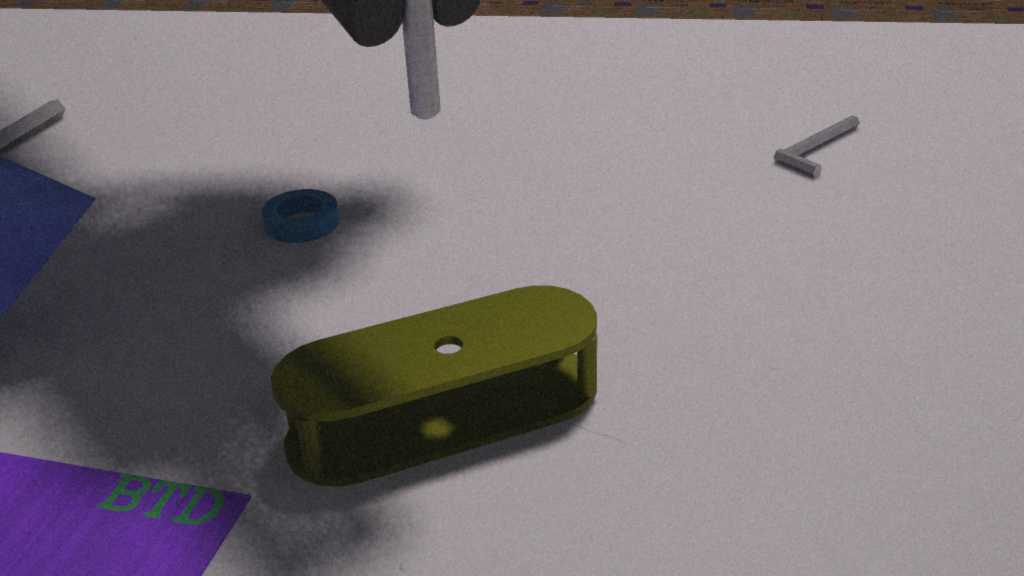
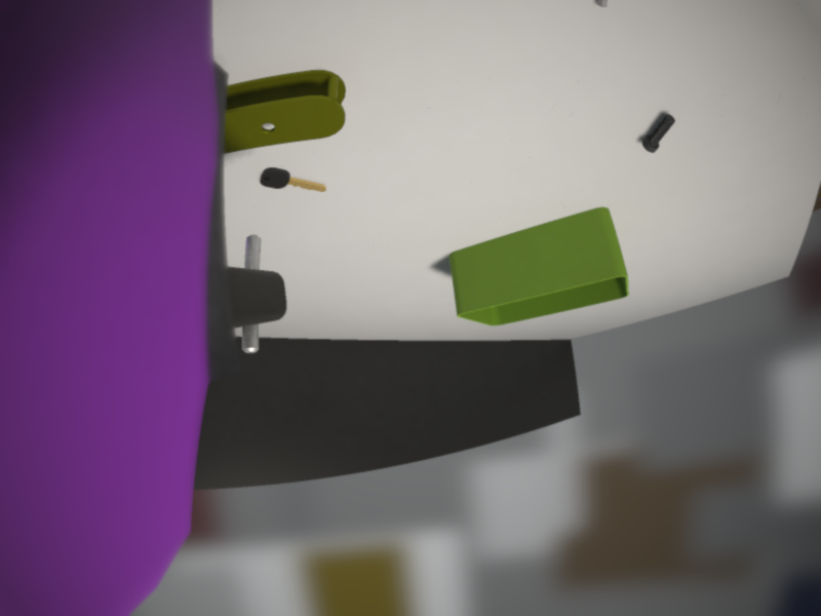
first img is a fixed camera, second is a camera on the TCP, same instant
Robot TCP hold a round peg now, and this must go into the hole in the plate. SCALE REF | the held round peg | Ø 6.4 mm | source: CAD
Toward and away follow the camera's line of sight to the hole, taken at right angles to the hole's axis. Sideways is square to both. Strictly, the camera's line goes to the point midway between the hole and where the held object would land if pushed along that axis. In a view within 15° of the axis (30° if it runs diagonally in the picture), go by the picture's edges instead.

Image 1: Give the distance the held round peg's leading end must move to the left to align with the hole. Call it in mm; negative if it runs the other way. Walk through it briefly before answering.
Tip at (426, 115), hole at (448, 344)
Gap along the axis ≈ 60.5 mm
Pushed straight in, it lands at (446, 344)
Its miss has a component of 2.4 px to the left
Scale that way ≈ 4.14 px/mm
Offset = 2.4 / 4.14 = 0.6 mm
Answer: -0.6

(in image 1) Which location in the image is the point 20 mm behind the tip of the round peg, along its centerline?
(418, 24)

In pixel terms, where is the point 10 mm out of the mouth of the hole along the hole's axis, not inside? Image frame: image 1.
(445, 310)

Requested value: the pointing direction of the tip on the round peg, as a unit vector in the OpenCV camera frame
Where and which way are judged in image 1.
[0.04, 0.83, 0.56]

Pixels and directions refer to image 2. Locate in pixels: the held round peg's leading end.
(253, 236)

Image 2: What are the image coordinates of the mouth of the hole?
(268, 128)

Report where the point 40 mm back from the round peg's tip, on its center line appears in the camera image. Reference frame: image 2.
(250, 332)

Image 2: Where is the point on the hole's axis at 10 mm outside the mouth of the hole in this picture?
(265, 143)

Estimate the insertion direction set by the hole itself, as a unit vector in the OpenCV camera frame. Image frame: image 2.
[-0.09, -0.97, 0.24]

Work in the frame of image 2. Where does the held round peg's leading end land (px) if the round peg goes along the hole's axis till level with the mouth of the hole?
(266, 128)
